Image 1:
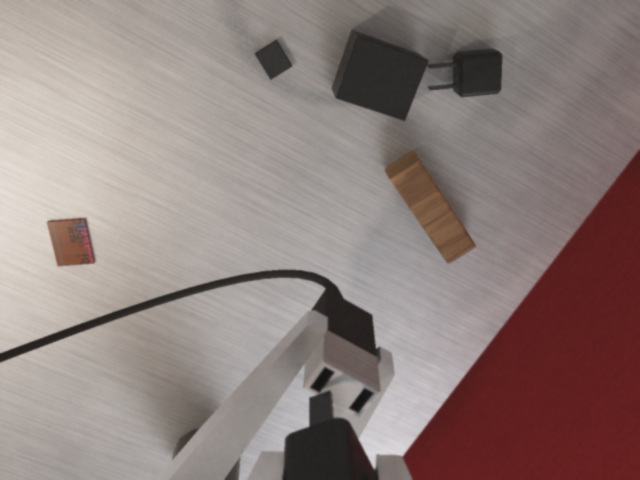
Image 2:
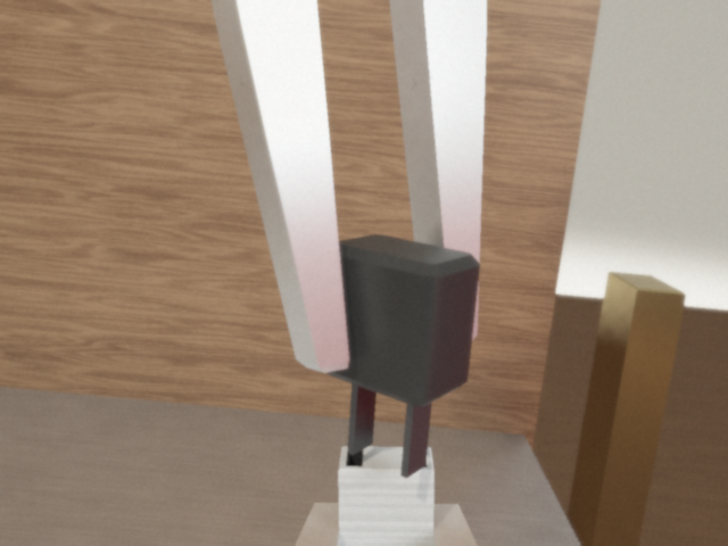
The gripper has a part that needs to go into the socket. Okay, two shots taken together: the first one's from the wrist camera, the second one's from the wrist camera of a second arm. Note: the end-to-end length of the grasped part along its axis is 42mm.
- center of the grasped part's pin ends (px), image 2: (385, 460)
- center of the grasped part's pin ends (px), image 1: (329, 411)
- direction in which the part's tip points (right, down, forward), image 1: [-0.02, -0.43, 0.90]
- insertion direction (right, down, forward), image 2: [0.01, 0.98, 0.21]
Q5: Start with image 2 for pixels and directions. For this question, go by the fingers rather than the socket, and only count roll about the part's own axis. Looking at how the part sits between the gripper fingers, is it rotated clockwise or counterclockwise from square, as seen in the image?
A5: Counterclockwise
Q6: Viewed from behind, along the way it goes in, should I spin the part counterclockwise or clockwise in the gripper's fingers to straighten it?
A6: clockwise
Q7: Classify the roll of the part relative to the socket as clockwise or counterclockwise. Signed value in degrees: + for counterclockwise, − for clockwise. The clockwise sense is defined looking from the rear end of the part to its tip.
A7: -36
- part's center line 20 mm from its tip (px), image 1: (332, 465)
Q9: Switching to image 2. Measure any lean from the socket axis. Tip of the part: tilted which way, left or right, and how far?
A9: 4° to the left
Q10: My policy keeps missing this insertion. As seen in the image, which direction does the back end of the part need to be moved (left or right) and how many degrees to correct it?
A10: Left, 4 degrees
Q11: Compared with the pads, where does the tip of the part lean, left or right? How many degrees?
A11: left, 3°
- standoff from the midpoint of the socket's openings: 0.0024 m
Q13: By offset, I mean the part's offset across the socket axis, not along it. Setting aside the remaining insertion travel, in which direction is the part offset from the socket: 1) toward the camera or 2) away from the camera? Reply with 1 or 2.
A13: 1
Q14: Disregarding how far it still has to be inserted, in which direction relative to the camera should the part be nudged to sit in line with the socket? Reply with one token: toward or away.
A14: away
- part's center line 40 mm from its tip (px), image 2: (402, 259)
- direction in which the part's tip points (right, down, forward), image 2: [-0.07, 0.97, 0.24]
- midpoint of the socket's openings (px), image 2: (386, 457)
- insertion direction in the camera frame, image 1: [0.03, -0.37, 0.93]
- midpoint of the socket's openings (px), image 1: (341, 390)
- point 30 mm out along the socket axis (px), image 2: (386, 314)
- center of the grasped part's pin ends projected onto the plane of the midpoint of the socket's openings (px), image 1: (329, 406)
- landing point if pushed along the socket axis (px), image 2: (385, 472)
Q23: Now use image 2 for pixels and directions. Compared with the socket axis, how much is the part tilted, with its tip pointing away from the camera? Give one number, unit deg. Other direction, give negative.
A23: 2
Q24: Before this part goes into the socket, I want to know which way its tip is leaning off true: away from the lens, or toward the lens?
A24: Away from the lens
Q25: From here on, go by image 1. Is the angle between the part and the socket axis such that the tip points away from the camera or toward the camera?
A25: toward
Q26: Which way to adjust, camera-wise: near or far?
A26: Near.
